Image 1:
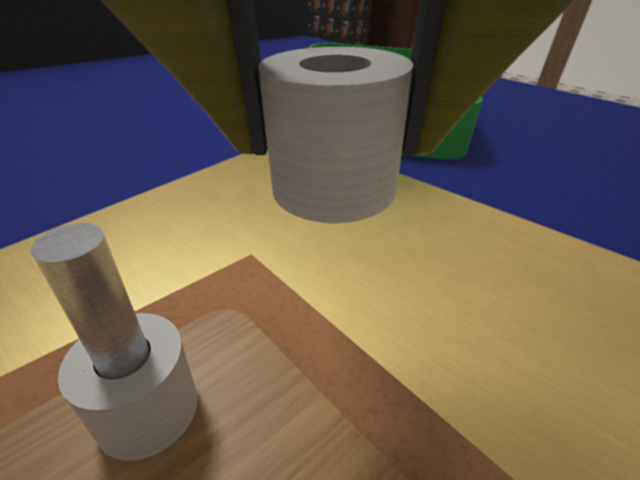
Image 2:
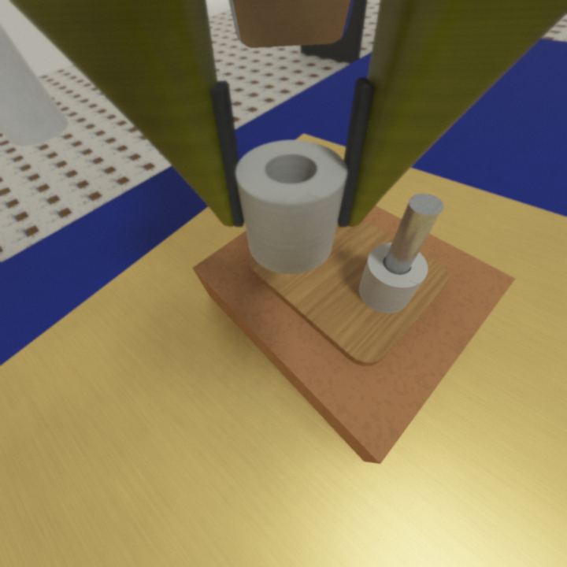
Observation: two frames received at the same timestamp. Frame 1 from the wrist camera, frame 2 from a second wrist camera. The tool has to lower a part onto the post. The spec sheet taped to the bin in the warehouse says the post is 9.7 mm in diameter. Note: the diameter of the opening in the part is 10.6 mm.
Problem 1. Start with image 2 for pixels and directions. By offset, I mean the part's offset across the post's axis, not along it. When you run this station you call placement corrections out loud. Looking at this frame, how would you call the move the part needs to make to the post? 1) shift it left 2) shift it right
2
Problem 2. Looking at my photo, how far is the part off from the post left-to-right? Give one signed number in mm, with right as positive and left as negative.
-33.8 mm
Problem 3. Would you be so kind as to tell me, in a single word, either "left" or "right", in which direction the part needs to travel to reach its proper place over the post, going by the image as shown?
right
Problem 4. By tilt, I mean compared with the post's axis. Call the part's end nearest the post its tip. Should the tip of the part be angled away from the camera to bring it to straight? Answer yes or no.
yes
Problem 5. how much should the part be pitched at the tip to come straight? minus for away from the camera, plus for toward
-2°
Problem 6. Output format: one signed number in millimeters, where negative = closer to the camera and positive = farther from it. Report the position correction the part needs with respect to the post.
27.1
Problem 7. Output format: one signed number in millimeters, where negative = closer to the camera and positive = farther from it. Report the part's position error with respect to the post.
-27.1
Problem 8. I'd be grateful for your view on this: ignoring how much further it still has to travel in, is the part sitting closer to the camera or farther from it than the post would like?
closer
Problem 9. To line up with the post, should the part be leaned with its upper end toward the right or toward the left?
Its upper end should be leaned toward the left.
